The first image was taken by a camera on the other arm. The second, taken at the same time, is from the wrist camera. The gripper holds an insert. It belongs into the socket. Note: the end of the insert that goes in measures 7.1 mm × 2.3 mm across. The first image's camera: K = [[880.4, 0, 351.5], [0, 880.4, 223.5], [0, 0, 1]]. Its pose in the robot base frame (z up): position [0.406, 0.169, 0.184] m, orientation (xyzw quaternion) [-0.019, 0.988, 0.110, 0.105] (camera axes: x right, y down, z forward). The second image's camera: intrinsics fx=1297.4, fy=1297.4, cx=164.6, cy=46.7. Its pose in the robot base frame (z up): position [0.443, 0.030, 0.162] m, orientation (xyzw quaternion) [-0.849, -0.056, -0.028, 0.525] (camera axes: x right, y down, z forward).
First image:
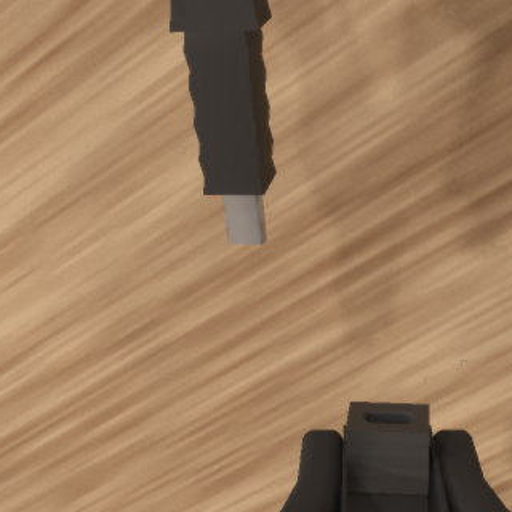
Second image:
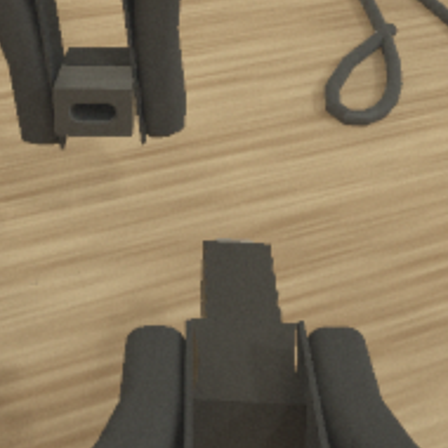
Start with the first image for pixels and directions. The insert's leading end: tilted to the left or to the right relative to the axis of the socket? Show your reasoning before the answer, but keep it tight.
Leading end at (247, 241)
30 mm back along its center line: (228, 78)
If it were straight, that would be at (238, 73)
The difference has a component of 8.5 px to the left
At about 6.1 px/mm, that's 8.5 / 6.1 = 1.4 mm
Its back end leans asin(1.4 / 30) = 3° that way, so its leading end points to the right
Answer: right
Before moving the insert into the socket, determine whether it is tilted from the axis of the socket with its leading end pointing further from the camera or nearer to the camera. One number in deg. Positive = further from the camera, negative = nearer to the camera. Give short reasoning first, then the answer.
If it were straight, the insert would be seen about 69° from end-on
It's seen about 64° from end-on
Its back end leans 69 - 64 = 5° nearer to the camera, so its leading end points further from the camera
Answer: 5
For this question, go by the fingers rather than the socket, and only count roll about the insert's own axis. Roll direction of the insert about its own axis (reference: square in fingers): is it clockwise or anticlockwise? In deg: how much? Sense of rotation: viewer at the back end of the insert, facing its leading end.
clockwise, 3°
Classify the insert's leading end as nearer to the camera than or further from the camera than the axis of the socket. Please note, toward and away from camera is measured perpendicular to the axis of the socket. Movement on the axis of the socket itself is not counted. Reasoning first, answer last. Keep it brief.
The first image: leading end at (247, 241), socket at (388, 417)
The second image: leading end at (233, 245), socket at (92, 112)
Let g be the gap along the axis, d the offset away from the first image's camera, and s the offset to the right in the first image
s ≈ -23.8 mm
In the first image it looks 30.2 mm out along the axis: 0.85 g + 0.53 d + 0.05 s = 30.2
In the second image it looks 14.8 mm out along the axis: 0.39 g + 0.84 d + 0.38 s = 14.8
Solving: g = 27.1 mm, d = 15.8 mm
Answer: further
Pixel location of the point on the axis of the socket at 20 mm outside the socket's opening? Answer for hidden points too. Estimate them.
(388, 312)
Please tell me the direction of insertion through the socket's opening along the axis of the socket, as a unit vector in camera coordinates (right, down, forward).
[0.01, 0.94, 0.34]
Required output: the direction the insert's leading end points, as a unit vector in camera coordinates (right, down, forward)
[0.05, 0.90, 0.44]
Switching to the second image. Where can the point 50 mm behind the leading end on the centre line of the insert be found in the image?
(245, 391)
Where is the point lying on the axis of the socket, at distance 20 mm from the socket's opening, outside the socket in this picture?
(80, 157)
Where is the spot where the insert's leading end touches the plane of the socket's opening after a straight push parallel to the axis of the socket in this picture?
(233, 175)
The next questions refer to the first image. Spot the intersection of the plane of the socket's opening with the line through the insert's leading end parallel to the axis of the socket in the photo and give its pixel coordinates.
(255, 377)
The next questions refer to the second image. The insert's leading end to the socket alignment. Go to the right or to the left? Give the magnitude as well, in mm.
left, 27.1 mm
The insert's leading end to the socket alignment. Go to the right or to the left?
left
